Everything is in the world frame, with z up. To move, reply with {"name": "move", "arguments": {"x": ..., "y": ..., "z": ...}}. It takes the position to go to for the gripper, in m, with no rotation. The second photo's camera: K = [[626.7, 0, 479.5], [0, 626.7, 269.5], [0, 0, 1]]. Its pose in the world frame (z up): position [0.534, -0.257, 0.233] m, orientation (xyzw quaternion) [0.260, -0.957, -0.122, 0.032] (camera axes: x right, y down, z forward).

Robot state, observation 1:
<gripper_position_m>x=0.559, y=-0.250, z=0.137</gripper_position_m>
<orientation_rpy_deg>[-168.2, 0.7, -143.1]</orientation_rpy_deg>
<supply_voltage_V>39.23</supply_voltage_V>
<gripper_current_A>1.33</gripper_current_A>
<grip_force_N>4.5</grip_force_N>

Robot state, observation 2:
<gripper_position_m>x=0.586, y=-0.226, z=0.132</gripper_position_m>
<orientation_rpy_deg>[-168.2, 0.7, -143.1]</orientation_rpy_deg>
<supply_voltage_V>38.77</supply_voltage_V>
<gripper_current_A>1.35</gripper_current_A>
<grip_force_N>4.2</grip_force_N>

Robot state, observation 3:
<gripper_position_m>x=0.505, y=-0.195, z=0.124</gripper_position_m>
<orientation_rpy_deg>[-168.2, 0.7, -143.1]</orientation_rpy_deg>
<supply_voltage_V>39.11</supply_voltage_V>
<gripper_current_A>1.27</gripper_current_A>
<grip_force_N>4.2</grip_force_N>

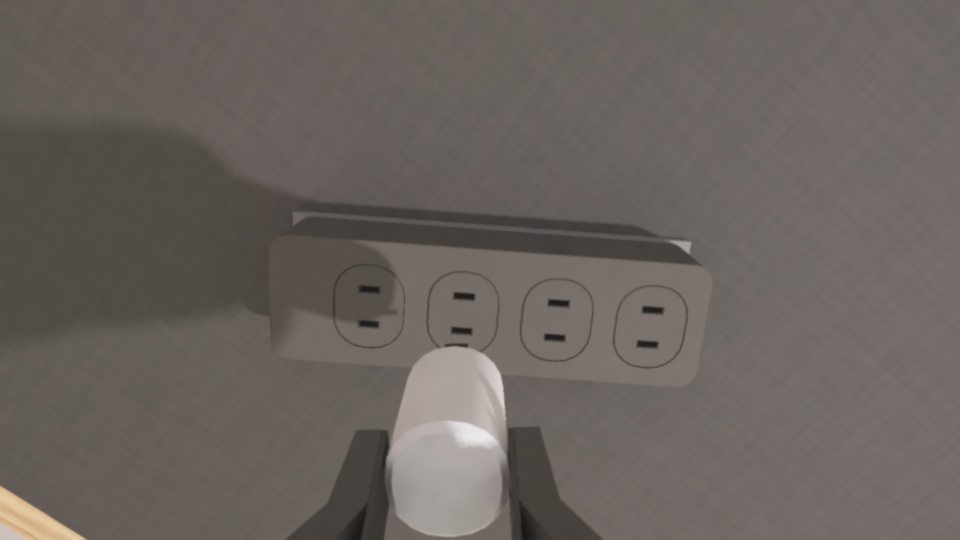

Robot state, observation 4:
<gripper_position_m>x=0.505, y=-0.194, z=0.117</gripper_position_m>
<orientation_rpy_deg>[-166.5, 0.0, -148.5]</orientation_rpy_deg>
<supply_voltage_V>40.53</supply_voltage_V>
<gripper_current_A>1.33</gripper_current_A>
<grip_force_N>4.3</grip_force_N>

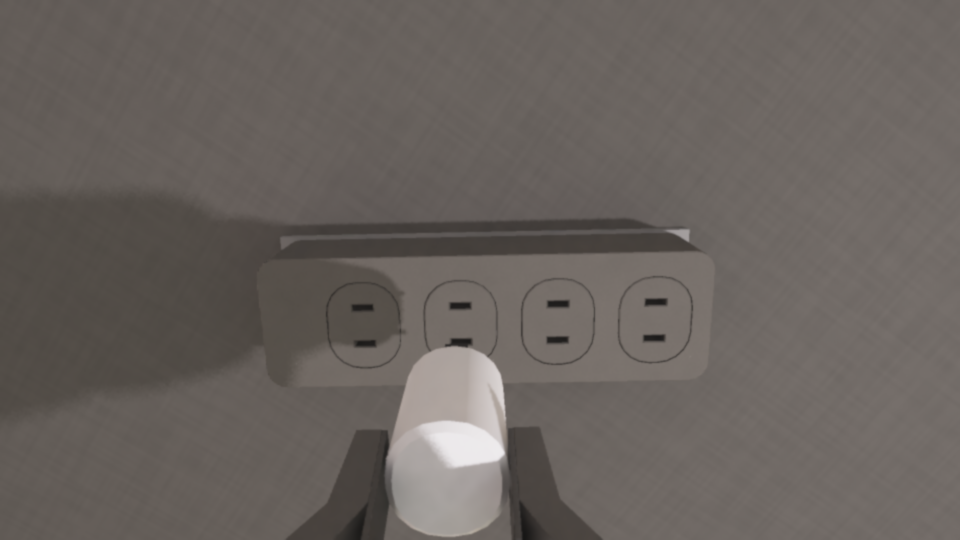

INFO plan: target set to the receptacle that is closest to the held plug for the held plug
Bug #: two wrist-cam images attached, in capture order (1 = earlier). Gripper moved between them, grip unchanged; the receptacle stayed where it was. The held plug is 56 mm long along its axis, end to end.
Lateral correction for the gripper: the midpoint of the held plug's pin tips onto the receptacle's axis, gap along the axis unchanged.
{"name": "move", "arguments": {"x": 0.505, "y": -0.194, "z": 0.117}}
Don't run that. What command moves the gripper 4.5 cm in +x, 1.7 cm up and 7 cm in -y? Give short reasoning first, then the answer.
Now at x=0.505, y=-0.194, z=0.117
Move by x=0.045, y=-0.070, z=0.017
x: 0.505 + 0.045 = 0.550
y: -0.194 - 0.070 = -0.264
z: 0.117 + 0.017 = 0.134
=> {"name": "move", "arguments": {"x": 0.550, "y": -0.264, "z": 0.134}}
